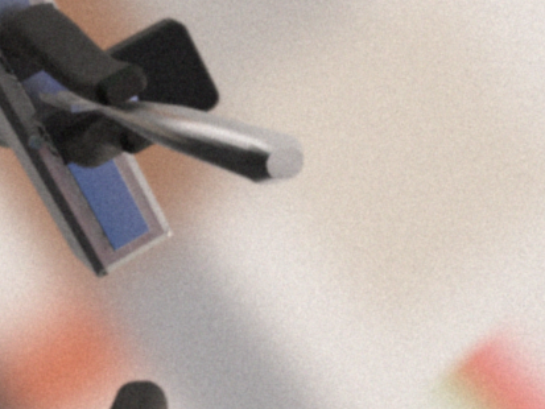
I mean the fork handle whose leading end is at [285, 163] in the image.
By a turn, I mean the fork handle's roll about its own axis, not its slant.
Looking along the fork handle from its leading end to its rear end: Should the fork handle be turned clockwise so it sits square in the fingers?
no
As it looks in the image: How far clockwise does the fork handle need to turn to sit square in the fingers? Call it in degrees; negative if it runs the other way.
-20
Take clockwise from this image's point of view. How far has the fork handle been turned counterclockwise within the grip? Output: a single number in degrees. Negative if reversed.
-20
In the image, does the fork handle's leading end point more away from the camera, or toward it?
toward
